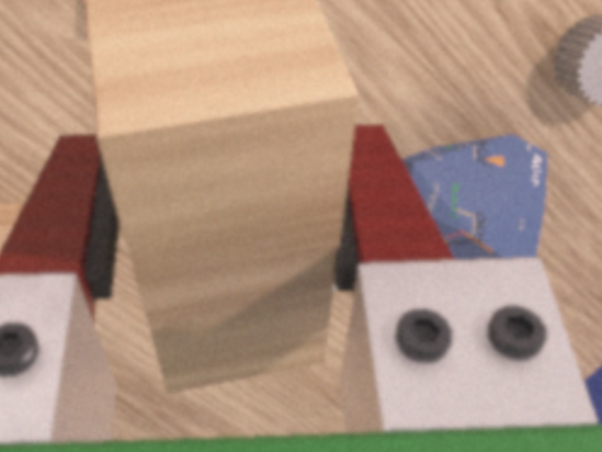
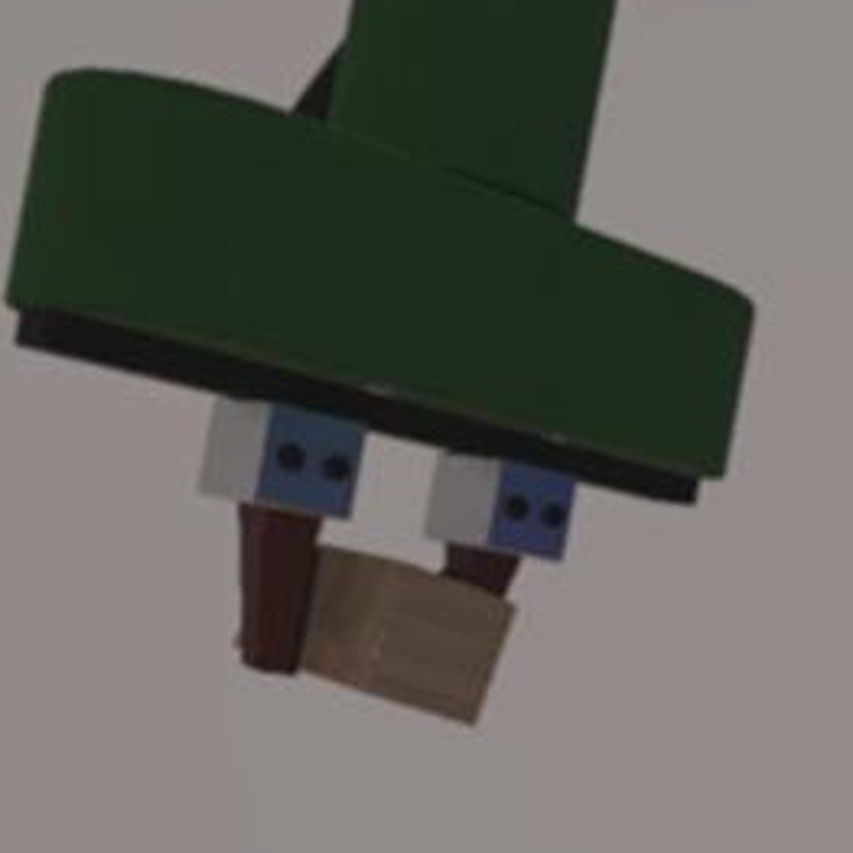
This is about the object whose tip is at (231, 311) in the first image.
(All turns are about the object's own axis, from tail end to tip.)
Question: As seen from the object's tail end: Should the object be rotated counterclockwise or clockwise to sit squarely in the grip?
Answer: clockwise

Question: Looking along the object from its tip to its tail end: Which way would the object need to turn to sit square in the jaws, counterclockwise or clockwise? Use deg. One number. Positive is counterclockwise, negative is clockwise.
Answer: 10

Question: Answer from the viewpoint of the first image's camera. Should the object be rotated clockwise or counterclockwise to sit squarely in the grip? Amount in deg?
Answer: clockwise, 10°
